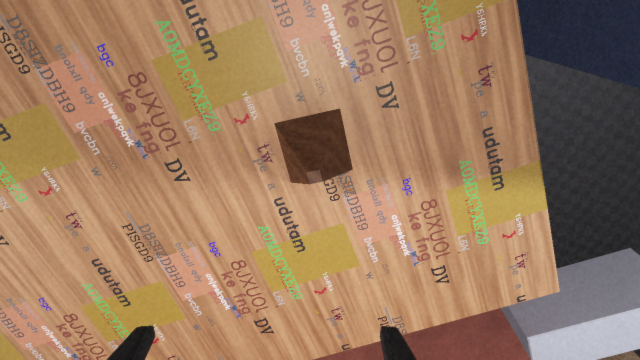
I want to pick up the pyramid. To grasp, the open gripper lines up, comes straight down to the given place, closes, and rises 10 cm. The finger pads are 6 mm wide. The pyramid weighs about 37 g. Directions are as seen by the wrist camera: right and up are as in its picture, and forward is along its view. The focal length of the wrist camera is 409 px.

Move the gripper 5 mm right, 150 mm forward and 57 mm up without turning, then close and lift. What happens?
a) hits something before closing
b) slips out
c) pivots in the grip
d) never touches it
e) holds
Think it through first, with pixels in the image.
Open fingertips: [242, 179] and [357, 180]
Their height above the table: 24 mm
Way in: clear.
The fingers overlap it by 11 mm from their tips.
They meet a corner or a slope.
That's too steep for friction to hold.
Answer: b

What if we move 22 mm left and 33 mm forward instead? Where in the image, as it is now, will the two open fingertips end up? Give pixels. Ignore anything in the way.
[137, 303] and [322, 304]

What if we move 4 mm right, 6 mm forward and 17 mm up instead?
[170, 282] and [387, 283]

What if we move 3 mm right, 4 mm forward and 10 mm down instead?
[166, 352] and [385, 352]
